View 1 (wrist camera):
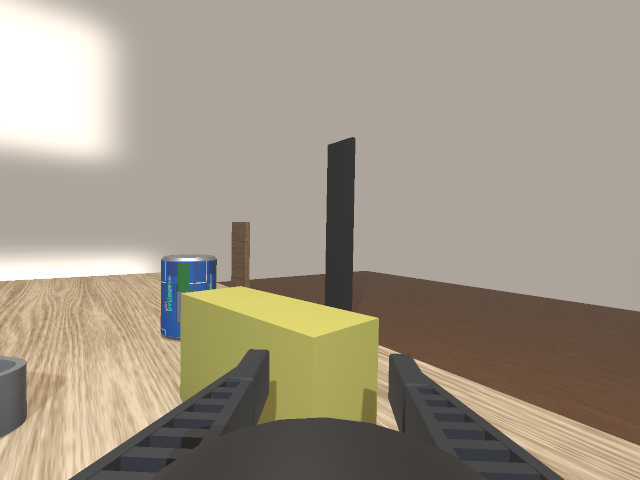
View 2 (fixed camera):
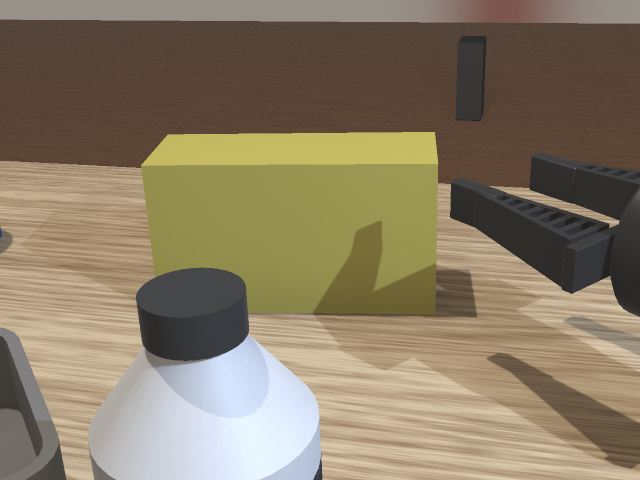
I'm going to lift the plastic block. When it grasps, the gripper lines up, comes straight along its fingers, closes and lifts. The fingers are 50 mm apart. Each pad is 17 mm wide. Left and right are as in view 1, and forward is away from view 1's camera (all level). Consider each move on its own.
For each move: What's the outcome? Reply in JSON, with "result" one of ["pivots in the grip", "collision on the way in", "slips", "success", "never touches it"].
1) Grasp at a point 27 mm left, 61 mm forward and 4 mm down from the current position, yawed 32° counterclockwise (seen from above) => {"result": "collision on the way in"}
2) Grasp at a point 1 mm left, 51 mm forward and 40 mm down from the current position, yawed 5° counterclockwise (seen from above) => {"result": "slips"}
